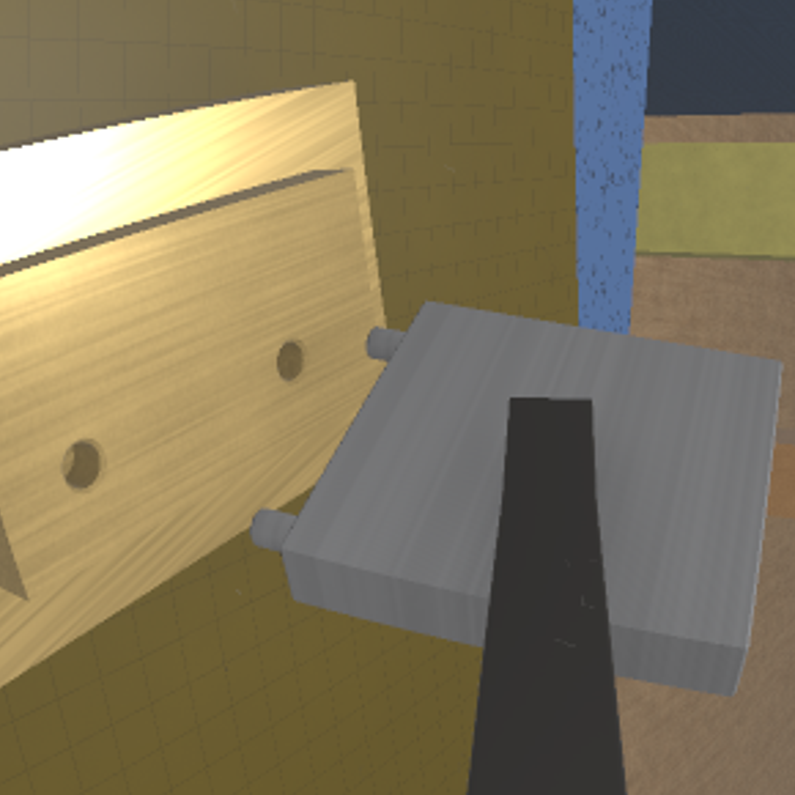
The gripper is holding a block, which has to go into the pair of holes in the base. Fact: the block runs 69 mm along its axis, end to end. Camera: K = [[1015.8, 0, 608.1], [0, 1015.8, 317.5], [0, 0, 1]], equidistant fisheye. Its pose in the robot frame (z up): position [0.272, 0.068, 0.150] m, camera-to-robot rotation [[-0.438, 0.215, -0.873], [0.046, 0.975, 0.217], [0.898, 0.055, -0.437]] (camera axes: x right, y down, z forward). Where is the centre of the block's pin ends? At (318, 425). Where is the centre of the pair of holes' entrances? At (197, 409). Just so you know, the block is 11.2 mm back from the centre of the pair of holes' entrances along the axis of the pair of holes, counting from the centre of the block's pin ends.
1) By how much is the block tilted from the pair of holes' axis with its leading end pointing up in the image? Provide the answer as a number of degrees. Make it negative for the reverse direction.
3
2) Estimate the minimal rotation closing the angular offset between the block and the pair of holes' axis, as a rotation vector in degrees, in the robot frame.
[10, 17, 0]
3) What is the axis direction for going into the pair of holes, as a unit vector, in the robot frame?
[0.00, 0.00, -1.00]
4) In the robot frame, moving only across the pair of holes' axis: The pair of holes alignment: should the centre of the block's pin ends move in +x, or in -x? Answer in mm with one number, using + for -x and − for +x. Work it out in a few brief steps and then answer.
Move down in the image ≈ 0.7 mm, along [0.40, 0.92, 0.00]
Move away from the camera ≈ -15.6 mm, along [-0.92, 0.40, 0.00]
x: 0.7 × 0.4 + -15.6 × -0.92 = 14.6 mm
=> -14.6
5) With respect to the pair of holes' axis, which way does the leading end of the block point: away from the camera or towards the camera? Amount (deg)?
19° towards
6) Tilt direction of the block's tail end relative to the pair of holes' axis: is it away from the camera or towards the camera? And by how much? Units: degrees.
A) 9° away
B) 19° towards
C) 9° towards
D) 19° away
D
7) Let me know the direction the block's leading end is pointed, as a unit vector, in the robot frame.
[0.28, -0.18, -0.94]
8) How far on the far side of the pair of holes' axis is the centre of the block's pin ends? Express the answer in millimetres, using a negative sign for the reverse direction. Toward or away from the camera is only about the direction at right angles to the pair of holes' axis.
15.6
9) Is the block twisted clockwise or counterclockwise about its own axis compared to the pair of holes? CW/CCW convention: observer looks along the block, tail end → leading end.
counterclockwise
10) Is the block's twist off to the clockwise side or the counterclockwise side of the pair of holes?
counterclockwise
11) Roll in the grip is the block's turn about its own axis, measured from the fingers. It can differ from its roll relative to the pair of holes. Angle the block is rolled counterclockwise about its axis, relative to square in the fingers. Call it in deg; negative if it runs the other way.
1
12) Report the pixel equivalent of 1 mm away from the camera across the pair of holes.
4.9
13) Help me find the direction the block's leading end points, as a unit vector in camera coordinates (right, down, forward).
[-0.98, -0.16, 0.13]
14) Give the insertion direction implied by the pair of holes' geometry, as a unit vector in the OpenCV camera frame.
[-0.90, -0.06, 0.44]
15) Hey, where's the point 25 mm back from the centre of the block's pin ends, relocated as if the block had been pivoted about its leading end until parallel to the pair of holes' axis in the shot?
(449, 445)
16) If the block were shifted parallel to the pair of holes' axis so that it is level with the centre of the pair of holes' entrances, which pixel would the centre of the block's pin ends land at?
(267, 417)
